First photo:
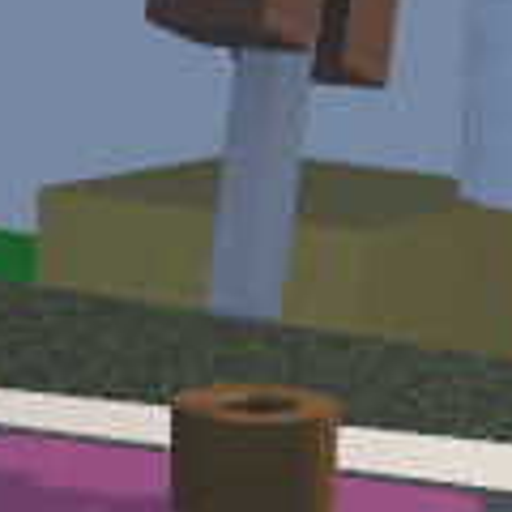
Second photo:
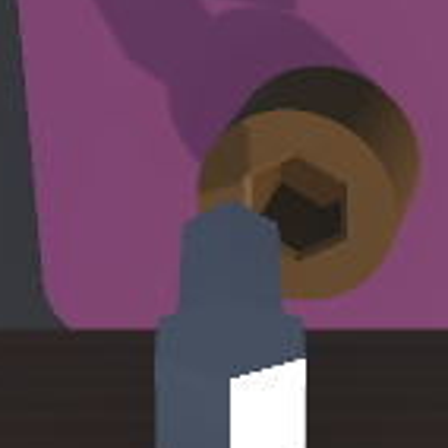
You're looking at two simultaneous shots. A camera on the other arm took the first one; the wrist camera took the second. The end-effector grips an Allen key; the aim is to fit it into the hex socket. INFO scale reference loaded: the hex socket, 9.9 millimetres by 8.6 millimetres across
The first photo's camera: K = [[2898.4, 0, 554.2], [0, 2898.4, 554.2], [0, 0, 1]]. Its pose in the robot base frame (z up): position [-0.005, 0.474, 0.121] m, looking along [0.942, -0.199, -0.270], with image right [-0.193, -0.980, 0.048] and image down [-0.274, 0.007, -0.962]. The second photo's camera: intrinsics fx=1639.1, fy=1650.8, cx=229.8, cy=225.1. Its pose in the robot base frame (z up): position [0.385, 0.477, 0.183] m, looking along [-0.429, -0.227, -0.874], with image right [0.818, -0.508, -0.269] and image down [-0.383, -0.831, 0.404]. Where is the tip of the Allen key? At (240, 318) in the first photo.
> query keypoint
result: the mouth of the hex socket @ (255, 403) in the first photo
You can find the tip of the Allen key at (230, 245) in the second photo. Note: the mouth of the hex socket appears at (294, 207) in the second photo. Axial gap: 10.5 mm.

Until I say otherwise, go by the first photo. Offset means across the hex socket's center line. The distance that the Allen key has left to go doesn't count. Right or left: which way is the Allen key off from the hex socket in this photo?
It's off to the left.

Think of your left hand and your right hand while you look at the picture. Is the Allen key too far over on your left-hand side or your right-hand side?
It's too far over on the left-hand side.

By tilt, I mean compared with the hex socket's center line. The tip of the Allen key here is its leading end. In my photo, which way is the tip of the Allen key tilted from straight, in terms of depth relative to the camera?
Toward the camera

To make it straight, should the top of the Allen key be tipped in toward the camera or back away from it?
It should be tipped 14 degrees in toward the camera.

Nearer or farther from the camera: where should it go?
farther

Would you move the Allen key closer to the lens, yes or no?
No

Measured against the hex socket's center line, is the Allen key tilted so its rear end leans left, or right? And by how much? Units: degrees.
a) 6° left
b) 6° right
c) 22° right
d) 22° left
b

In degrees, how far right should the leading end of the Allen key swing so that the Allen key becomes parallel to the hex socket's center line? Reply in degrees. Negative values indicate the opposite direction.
6

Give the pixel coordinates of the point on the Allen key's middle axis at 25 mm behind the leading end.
(269, 101)

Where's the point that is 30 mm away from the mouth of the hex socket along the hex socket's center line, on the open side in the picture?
(260, 145)

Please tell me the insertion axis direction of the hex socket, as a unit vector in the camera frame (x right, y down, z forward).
[-0.05, 0.96, 0.27]

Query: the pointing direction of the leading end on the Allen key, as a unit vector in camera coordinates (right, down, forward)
[-0.13, 0.99, 0.01]

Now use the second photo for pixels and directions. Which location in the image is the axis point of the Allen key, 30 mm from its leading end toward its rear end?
(230, 421)

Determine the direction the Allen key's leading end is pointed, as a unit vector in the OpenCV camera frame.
[0.00, -0.41, 0.91]

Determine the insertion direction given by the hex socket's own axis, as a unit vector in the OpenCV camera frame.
[0.27, -0.40, 0.87]

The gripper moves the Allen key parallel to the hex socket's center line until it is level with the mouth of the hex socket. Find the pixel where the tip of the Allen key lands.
(260, 199)

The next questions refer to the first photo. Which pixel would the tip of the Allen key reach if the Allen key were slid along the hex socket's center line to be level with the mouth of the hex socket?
(238, 408)
